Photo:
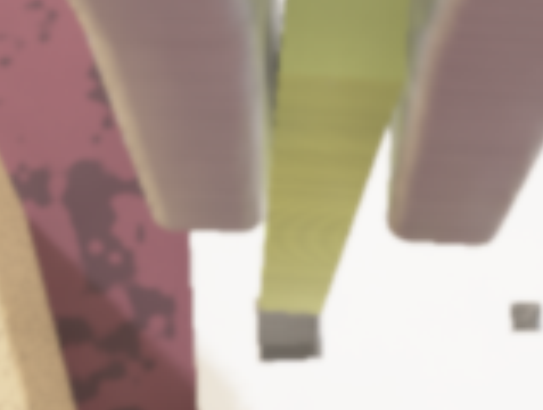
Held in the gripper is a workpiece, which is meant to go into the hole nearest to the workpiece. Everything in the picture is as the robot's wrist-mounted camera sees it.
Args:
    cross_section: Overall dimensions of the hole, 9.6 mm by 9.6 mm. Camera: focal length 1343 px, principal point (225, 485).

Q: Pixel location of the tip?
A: (292, 279)

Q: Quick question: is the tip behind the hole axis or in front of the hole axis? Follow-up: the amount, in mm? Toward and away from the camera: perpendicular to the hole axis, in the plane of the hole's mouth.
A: behind, 0.3 mm

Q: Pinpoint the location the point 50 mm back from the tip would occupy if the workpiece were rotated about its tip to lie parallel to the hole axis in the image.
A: (303, 95)

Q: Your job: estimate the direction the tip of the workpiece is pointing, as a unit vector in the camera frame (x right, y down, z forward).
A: [0.01, 0.06, 1.00]

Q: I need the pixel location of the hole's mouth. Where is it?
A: (289, 329)

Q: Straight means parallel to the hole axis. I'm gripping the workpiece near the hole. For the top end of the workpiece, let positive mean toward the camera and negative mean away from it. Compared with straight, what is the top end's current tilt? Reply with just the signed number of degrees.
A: 7

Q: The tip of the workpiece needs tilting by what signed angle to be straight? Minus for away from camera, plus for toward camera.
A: +7°

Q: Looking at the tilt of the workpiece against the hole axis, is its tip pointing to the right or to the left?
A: left

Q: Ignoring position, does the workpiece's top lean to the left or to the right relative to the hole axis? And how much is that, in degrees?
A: right, 2°

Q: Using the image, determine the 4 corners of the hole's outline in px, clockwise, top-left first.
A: (254, 299), (321, 295), (325, 359), (257, 363)

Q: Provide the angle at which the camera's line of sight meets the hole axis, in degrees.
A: 18°

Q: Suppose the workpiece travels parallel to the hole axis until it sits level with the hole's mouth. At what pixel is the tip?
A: (289, 327)

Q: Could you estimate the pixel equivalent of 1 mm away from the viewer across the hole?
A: 6.7
